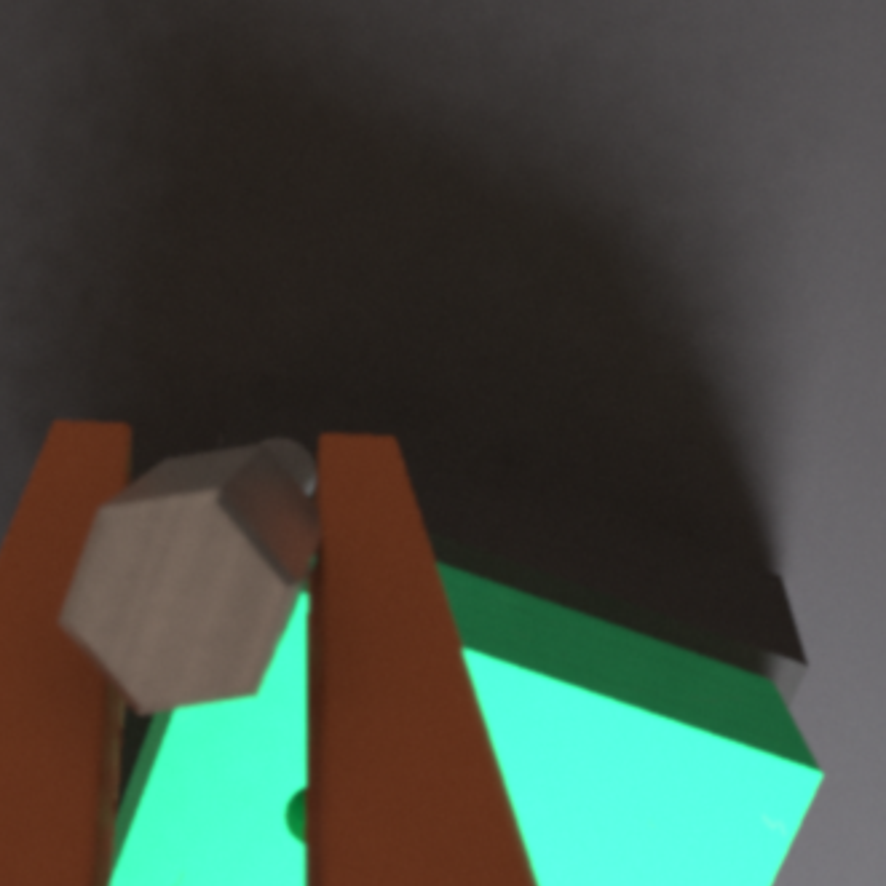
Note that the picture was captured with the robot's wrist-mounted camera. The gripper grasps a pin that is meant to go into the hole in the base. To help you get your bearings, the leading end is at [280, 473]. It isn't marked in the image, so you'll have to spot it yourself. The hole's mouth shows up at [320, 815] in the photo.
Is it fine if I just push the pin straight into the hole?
No. Swing the pin's tail end 4° right and 10° away from the camera, pivoting on its leading end. Shift the pin 3.4 mm right and 27.6 mm away from the camera. Then push it straight in.

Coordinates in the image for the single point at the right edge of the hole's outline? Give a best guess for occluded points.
[355, 816]

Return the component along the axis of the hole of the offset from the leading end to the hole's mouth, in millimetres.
0.5

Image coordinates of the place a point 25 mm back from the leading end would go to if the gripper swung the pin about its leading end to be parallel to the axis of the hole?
[275, 579]

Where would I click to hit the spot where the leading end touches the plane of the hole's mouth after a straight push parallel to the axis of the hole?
[280, 471]

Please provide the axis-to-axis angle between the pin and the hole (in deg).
10
